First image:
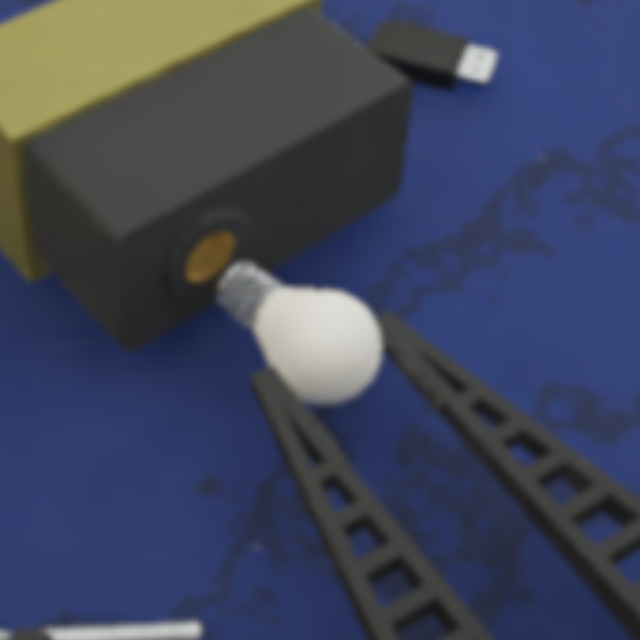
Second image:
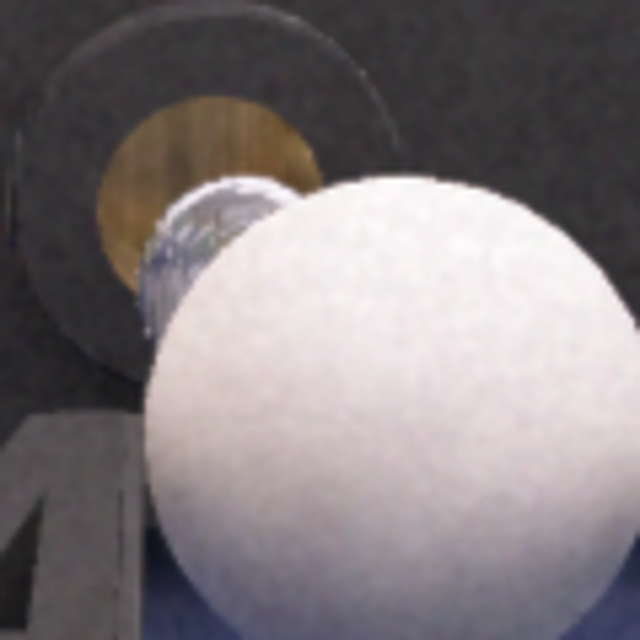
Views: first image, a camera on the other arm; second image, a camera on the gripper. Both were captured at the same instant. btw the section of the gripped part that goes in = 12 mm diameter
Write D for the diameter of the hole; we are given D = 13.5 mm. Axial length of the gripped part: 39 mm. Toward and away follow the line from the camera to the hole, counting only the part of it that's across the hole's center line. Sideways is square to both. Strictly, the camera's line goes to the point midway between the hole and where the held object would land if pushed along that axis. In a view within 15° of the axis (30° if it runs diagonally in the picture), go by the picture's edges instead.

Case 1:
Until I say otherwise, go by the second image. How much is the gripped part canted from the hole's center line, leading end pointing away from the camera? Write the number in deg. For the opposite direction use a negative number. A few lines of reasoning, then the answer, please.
Leading end at (233, 274)
30 mm back along its center line: (424, 459)
If it were straight, that would be at (334, 463)
The difference has a component of 41.4 px away from the camera
At about 19.42 px/mm, that's 41.4 / 19.42 = 2.1 mm
Its tail end leans asin(2.1 / 30) = 4° that way, so its leading end points toward the camera
Final answer: -4

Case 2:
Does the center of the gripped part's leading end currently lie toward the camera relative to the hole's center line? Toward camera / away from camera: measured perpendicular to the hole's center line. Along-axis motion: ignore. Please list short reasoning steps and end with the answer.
The second image: leading end at (233, 274), hole at (211, 208)
The first image: leading end at (233, 283), hole at (210, 257)
Let g be the gap along the axis, d the offset away from the second image's camera, and s the offset to the right in the second image
s ≈ -0.6 mm
In the second image it looks 3.9 mm out along the axis: 0.31 g + 0.95 d + 0.01 s = 3.9
In the first image it looks 7.9 mm out along the axis: 0.84 g + 0.54 d + 0.02 s = 7.9
Solving: g = 8.6 mm, d = 1.3 mm
Final answer: No

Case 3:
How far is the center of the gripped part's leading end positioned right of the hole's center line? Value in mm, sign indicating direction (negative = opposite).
-0.6

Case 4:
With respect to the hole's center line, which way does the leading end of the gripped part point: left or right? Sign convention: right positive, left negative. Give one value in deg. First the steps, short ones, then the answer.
Leading end at (233, 274)
30 mm back along its center line: (424, 459)
If it were straight, that would be at (334, 463)
The difference has a component of 81.1 px right
At about 21.36 px/mm, that's 81.1 / 21.36 = 3.8 mm
Its tail end leans asin(3.8 / 30) = 7° that way, so its leading end points left
Final answer: -7

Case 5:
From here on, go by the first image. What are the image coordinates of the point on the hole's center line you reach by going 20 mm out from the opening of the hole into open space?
(266, 309)

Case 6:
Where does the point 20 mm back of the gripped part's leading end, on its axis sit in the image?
(300, 331)

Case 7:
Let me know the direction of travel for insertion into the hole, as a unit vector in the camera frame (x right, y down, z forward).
[-0.68, -0.53, 0.50]

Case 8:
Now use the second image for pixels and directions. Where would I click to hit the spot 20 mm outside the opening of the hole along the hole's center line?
(268, 312)

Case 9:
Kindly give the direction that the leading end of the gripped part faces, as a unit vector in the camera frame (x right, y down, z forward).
[-0.27, -0.36, 0.89]

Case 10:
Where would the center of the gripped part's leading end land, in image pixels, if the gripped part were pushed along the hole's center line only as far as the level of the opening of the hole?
(210, 231)

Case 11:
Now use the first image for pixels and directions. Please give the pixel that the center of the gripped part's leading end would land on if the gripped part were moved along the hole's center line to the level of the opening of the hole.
(210, 261)

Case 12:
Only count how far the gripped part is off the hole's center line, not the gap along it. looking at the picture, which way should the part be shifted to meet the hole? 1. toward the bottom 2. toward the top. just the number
2

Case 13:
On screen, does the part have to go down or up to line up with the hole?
Up
